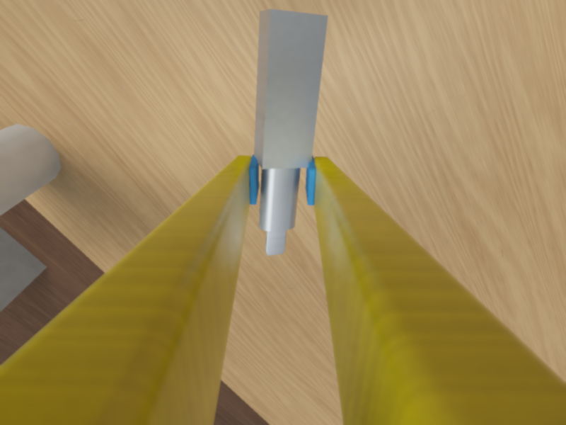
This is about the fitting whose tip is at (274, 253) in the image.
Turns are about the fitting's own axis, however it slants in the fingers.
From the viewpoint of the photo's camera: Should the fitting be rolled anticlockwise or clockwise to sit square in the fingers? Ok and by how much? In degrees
18° clockwise
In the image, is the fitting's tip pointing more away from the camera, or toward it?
Away
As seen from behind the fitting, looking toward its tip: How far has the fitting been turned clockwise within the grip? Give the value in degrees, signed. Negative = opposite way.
-18
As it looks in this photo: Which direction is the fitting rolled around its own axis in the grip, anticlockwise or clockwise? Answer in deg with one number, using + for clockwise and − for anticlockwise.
-18
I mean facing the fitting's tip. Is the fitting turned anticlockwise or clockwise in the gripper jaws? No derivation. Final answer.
Clockwise
